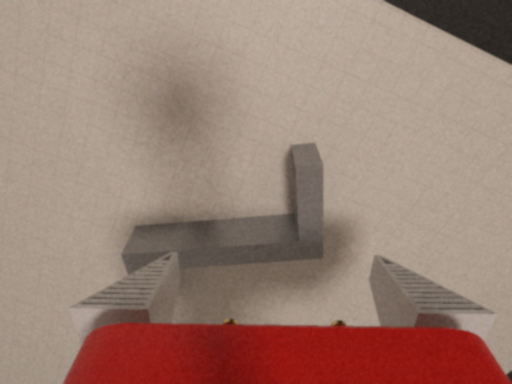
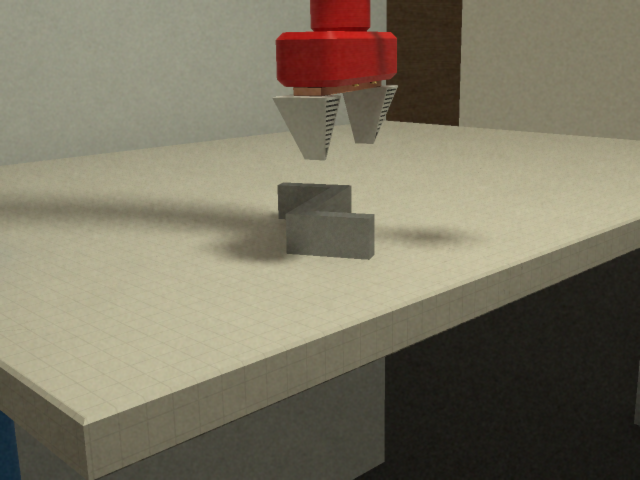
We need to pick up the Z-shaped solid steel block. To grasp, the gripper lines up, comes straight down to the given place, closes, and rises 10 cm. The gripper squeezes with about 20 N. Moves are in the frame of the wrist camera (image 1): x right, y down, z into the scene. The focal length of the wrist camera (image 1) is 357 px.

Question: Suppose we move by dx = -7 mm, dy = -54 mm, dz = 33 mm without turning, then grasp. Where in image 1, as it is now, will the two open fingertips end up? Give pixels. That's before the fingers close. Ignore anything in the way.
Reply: (178, 153) and (338, 156)

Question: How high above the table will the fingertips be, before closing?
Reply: 18 mm

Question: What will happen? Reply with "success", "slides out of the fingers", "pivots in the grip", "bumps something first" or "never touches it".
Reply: pivots in the grip
